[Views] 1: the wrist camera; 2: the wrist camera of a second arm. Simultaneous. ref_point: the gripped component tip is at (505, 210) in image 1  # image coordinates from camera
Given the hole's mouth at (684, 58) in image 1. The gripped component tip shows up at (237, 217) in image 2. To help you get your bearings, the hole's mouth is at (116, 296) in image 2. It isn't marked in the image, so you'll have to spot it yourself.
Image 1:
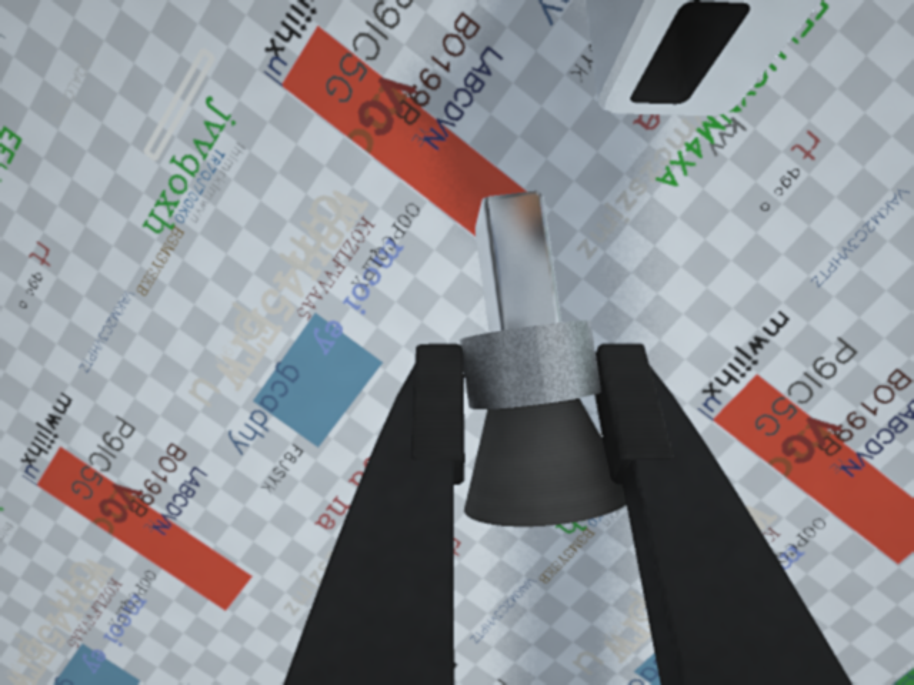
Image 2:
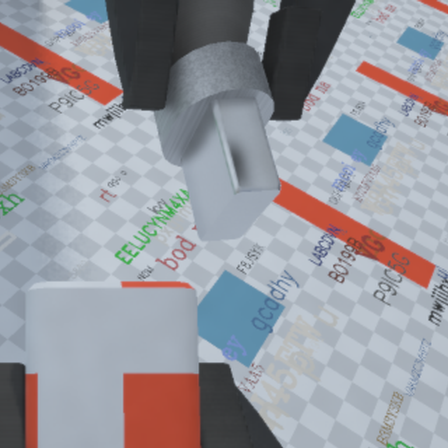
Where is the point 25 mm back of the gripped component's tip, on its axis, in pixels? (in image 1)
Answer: (522, 330)
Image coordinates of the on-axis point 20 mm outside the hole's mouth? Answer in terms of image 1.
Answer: (700, 148)
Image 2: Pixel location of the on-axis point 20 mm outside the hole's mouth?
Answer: (115, 203)
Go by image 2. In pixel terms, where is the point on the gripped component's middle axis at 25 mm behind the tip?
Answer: (216, 132)
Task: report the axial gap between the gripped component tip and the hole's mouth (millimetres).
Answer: 22
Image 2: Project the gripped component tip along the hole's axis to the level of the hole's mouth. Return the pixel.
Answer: (240, 308)
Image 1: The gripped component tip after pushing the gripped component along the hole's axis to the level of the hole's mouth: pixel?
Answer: (499, 117)
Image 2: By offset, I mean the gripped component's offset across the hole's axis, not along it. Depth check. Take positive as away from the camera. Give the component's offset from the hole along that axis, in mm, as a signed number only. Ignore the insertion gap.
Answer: +27
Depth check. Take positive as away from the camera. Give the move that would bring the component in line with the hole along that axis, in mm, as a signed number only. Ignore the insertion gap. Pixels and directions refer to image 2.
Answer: -27
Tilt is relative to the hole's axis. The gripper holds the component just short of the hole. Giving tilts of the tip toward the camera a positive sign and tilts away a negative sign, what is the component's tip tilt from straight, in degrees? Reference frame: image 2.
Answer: +11°
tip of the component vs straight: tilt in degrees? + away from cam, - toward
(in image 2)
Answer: -11°
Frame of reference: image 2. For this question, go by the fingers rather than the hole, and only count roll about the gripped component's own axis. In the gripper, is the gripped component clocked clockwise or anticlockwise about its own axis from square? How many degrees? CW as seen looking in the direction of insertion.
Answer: 1° clockwise
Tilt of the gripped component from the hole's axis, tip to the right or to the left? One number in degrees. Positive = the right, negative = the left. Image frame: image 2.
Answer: +10
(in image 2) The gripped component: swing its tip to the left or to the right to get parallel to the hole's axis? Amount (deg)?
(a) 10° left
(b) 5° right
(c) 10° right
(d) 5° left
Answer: a
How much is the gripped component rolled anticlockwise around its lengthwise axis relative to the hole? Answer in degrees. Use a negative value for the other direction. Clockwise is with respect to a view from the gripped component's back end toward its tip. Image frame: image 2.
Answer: +5
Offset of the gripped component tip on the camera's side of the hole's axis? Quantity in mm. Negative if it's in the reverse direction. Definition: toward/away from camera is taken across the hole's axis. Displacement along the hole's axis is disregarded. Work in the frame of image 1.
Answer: -6
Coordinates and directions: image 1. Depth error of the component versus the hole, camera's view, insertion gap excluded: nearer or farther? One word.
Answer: farther
